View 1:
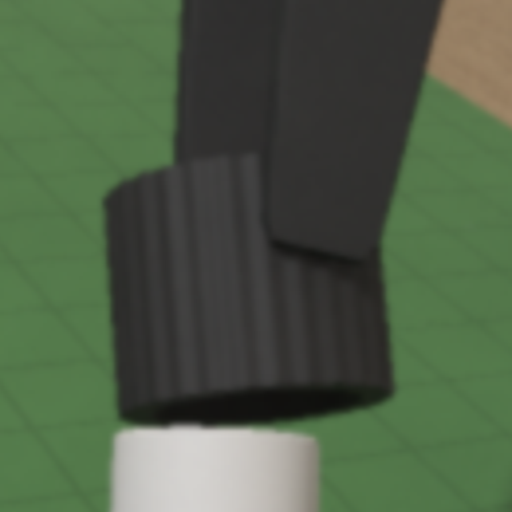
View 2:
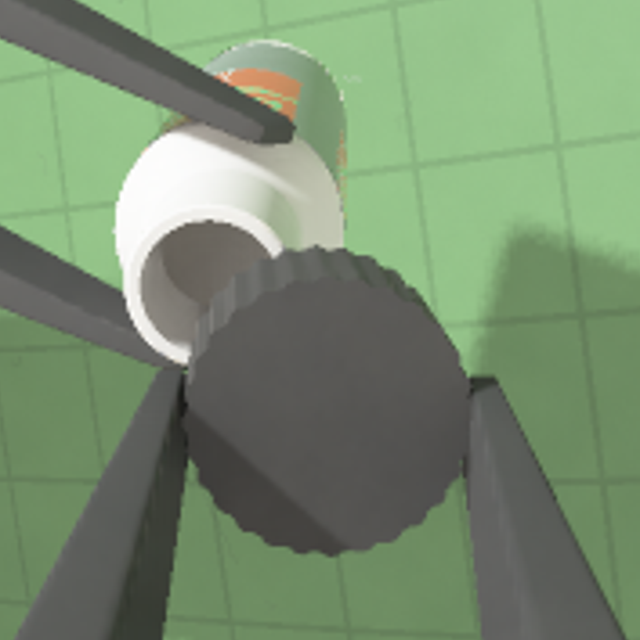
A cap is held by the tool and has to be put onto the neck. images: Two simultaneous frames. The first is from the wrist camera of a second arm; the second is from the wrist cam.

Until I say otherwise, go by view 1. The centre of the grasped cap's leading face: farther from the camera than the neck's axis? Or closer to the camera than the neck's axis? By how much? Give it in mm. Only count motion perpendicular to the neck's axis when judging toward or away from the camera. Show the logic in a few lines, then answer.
View 1: leading end at (256, 407), neck at (217, 438)
View 2: leading end at (317, 371), neck at (209, 288)
Let g be the gap along the axis, d the offset away from view 1's camera, and s the offset to the right in view 1
s ≈ 2.7 mm
In view 1 it looks 2.3 mm out along the axis: 1.0 g - 0.09 d = 2.3
In view 2 it looks 10.0 mm across the axis (right is positive): 1.0 d - 0.02 s = 10.0
Solving: g = 3.2 mm, d = 10.1 mm
So: 10.1 mm farther
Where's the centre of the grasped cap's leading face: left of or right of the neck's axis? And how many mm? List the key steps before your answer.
Leading end at (256, 407), neck at (217, 438)
Gap along the axis ≈ 3.2 mm
Pushed straight on, it lands at (255, 452)
Its miss has a component of 39.0 px right
Scale that way ≈ 14.43 px/mm
Offset = 39.0 / 14.43 = 2.7 mm
So: 2.7 mm right
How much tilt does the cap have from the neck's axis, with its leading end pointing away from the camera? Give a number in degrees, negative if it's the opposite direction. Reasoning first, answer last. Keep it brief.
Leading end at (256, 407)
10 mm back along its center line: (245, 272)
If it were straight, that would be at (260, 271)
The difference has a component of 0.9 px farther from the camera
At about 2.46 px/mm, that's 0.9 / 2.46 = 0.4 mm
Its tail end leans asin(0.4 / 10) = 2° that way, so its leading end points closer to the camera
So: -2
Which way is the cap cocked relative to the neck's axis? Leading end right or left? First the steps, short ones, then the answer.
Leading end at (256, 407)
10 mm back along its center line: (245, 272)
If it were straight, that would be at (260, 271)
The difference has a component of 15.0 px left
At about 13.66 px/mm, that's 15.0 / 13.66 = 1.1 mm
Its tail end leans asin(1.1 / 10) = 6° that way, so its leading end points right
So: Right
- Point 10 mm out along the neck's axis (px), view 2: (199, 321)
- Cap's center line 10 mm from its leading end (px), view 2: (324, 399)
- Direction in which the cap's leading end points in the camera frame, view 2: [-0.06, 0.03, 1.00]
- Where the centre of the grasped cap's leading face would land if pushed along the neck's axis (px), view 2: (318, 360)
